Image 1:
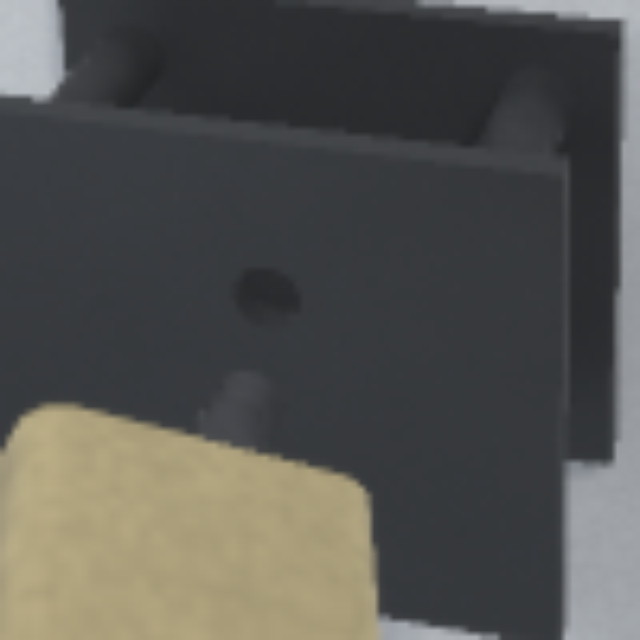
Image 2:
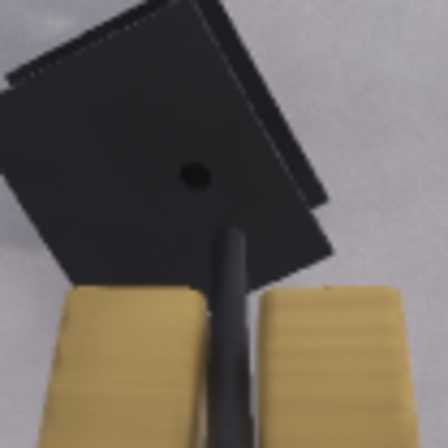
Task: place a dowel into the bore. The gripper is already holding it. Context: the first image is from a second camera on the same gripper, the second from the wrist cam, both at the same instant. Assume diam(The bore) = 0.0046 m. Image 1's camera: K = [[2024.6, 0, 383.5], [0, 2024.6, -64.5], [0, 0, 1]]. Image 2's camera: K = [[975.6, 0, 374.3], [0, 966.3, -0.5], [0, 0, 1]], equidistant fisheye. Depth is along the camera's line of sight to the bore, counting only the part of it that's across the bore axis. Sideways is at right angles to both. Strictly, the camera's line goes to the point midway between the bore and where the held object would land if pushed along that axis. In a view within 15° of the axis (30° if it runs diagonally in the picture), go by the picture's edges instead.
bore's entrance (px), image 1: (267, 298)
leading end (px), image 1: (250, 400)
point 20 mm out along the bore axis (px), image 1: (149, 495)
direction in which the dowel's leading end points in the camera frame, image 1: [0.25, -0.34, 0.91]
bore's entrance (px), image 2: (194, 177)
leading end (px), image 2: (228, 240)
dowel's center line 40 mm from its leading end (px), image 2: (229, 435)
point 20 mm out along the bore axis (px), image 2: (178, 238)
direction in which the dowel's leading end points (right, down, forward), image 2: [-0.14, -0.19, 0.97]
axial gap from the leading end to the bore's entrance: 15.5 mm
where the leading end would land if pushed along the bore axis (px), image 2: (235, 192)
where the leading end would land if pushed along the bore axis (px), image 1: (332, 254)
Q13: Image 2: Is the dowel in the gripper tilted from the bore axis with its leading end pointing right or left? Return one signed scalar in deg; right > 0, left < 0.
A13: -3
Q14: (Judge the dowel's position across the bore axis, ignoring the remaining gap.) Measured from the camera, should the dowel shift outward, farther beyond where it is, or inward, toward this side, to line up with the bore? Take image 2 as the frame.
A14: Inward
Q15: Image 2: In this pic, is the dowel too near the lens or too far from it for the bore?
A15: Too far
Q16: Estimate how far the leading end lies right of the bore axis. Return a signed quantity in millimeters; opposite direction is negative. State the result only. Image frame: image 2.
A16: 5.9
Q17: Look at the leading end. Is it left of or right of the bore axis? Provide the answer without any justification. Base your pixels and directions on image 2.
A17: right
